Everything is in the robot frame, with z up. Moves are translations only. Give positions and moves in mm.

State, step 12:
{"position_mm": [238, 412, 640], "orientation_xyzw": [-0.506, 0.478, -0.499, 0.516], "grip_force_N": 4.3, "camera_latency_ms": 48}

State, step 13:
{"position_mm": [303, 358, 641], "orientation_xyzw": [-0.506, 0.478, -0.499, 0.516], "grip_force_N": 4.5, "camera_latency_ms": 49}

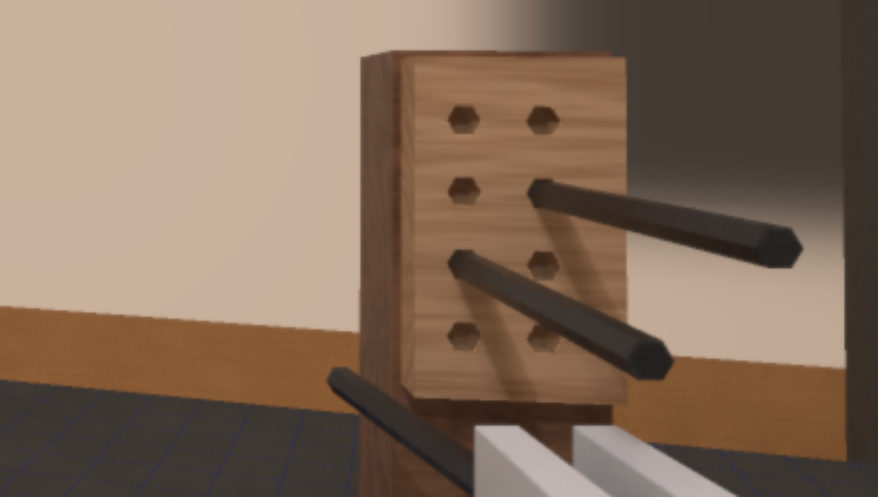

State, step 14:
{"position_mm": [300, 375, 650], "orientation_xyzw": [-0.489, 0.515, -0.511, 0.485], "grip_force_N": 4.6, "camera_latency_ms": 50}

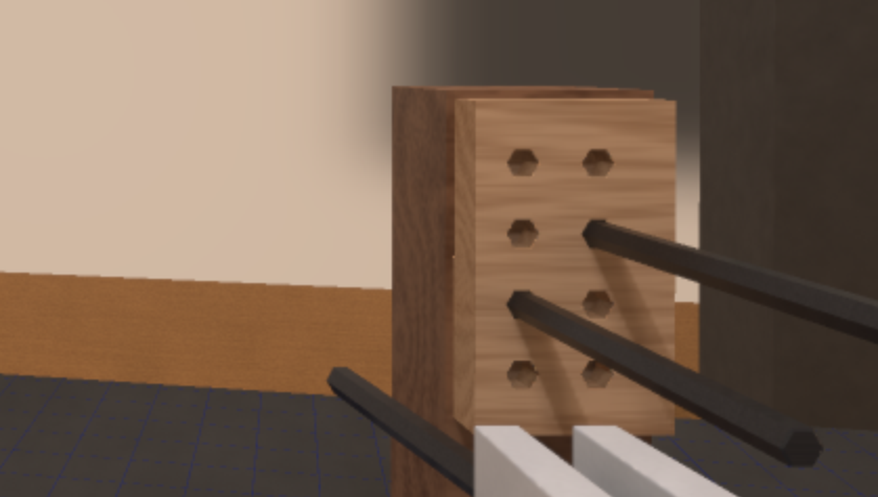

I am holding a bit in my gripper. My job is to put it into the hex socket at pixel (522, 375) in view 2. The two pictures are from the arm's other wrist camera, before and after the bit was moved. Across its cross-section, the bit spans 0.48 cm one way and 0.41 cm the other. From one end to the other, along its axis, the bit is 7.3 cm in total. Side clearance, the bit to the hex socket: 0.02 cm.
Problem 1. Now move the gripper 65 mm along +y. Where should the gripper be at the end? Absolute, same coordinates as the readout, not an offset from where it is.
[300, 440, 650]
